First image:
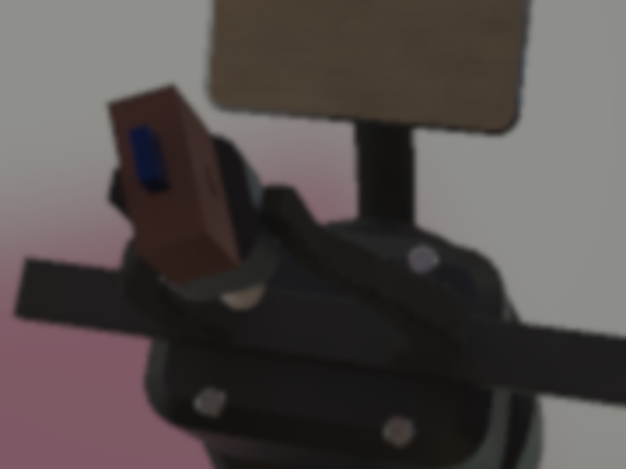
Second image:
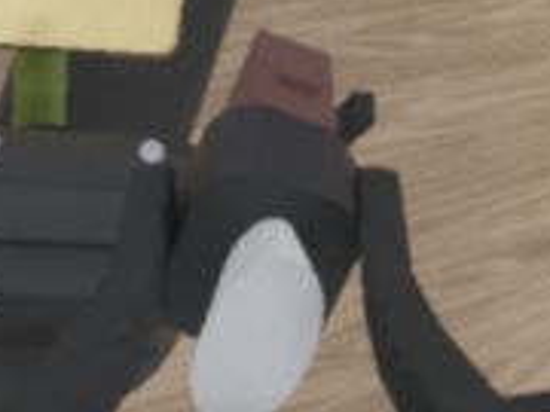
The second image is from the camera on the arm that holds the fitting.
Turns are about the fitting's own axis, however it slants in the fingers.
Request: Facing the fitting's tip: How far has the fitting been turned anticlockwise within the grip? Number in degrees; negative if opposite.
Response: 22
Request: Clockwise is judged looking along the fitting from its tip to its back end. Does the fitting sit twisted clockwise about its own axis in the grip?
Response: No
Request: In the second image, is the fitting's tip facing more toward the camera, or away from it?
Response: Away
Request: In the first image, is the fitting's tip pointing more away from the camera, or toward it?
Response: Toward
